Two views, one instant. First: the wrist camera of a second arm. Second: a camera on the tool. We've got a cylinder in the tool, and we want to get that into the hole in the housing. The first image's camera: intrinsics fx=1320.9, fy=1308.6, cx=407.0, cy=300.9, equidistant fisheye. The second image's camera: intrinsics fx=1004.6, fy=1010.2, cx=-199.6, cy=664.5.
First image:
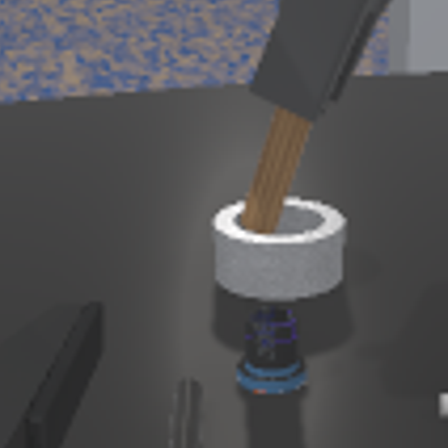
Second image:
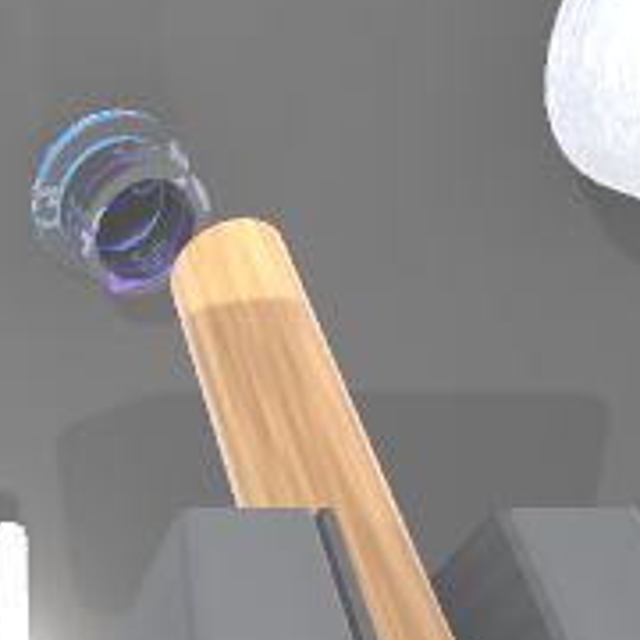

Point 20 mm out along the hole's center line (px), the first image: (270, 237)
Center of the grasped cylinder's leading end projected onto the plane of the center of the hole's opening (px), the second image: (148, 199)
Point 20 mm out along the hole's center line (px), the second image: (209, 294)
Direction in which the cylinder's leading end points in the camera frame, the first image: [-0.32, 0.82, 0.47]
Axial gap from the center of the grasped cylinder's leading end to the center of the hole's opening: 23 mm
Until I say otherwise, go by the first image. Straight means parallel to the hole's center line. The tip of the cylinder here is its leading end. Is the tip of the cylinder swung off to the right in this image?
No.
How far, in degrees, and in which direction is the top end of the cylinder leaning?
16° to the right
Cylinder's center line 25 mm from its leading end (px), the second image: (308, 495)
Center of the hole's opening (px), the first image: (271, 316)
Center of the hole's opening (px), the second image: (145, 231)
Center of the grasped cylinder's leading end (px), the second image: (226, 268)
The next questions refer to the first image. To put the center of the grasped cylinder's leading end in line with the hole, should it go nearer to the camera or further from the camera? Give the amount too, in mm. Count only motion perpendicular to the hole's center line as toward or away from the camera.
Nearer, 1 mm
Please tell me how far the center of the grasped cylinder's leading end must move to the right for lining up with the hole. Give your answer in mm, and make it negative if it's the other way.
3
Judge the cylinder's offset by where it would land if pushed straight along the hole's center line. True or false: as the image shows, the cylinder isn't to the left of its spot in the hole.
False
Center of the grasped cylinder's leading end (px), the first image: (258, 224)
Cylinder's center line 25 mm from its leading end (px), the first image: (289, 128)
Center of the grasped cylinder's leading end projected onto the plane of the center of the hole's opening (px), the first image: (259, 315)
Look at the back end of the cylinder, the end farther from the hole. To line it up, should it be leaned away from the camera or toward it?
Away
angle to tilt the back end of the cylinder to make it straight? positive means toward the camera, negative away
-7°
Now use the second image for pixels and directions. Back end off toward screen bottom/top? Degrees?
Toward screen bottom, 18°
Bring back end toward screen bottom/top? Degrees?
Toward screen top, 18°
